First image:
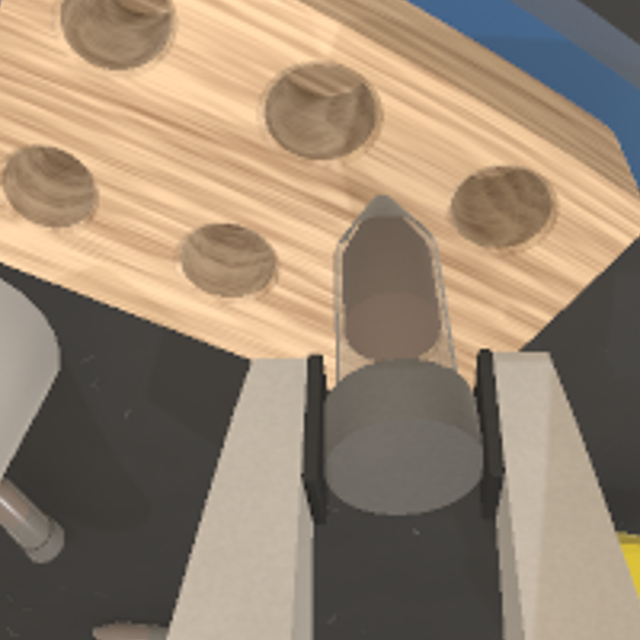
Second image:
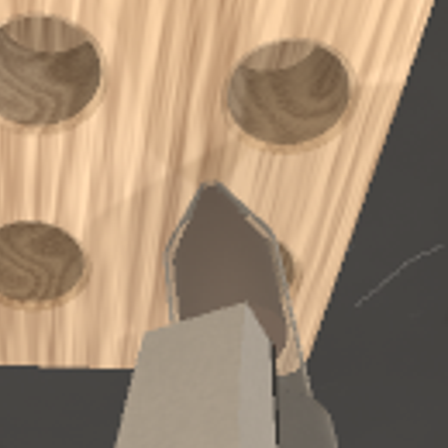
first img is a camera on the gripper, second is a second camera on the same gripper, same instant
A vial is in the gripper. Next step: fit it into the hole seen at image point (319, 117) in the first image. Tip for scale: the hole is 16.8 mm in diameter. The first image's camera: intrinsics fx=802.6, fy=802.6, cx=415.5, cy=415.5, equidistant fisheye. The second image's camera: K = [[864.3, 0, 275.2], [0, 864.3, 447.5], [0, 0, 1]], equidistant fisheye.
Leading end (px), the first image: [382, 204]
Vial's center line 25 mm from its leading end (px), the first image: [391, 309]
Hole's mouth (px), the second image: [290, 98]
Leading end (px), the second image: [211, 190]
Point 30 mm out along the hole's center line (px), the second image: [327, 239]
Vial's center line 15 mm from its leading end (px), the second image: [222, 262]
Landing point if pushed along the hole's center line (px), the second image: [210, 185]
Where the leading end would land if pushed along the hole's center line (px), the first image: [382, 200]
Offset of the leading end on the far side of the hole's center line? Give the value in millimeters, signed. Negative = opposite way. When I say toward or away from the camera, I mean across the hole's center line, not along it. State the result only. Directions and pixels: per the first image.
14.7
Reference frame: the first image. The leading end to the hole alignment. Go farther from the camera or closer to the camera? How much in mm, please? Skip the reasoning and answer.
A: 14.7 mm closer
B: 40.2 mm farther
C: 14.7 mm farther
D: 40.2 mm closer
A
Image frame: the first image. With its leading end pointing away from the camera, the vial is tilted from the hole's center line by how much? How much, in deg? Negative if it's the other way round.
1
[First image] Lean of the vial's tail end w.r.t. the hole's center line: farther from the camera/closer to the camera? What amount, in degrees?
1° closer
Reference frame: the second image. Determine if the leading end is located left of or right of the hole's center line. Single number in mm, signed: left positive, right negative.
13.0
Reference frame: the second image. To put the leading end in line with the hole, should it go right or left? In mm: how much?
13.0 mm right
